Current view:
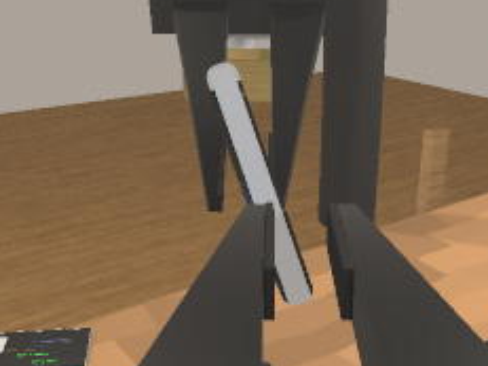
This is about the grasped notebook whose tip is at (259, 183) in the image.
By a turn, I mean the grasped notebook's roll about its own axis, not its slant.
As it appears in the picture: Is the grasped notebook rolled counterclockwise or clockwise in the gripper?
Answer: Counterclockwise
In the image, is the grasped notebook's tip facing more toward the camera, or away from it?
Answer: Toward
